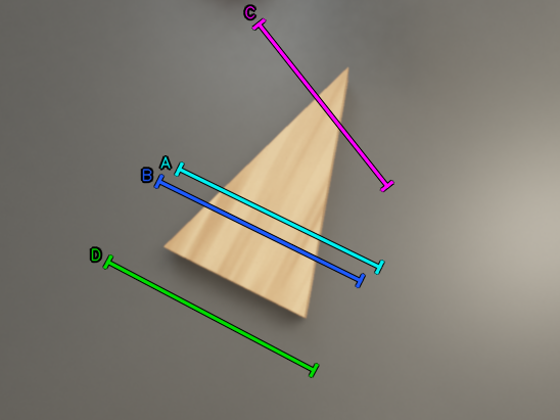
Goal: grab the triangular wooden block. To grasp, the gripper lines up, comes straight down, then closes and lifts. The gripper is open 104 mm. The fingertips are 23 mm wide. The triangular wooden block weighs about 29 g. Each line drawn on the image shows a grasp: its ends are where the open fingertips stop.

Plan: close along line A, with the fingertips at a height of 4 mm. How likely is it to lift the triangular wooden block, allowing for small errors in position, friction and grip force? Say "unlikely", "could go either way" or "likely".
likely
